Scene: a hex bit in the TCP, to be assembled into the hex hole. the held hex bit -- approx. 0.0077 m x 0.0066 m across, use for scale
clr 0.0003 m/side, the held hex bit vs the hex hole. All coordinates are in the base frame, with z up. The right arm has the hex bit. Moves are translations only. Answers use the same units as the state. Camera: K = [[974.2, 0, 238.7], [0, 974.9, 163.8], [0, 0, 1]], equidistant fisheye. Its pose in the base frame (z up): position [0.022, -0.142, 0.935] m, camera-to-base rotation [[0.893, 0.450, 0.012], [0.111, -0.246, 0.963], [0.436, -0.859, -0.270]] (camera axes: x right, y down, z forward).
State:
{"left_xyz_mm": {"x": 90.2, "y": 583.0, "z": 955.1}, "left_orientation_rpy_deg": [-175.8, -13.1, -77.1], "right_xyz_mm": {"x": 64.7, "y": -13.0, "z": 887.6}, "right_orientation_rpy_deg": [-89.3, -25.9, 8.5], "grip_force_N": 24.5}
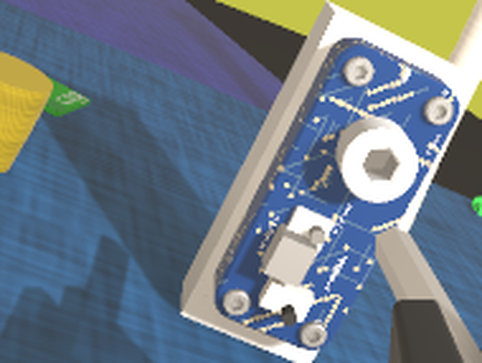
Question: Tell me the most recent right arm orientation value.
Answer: [-89.3, -25.9, 8.5]

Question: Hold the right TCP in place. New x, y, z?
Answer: {"x": 64.7, "y": -13.0, "z": 887.6}
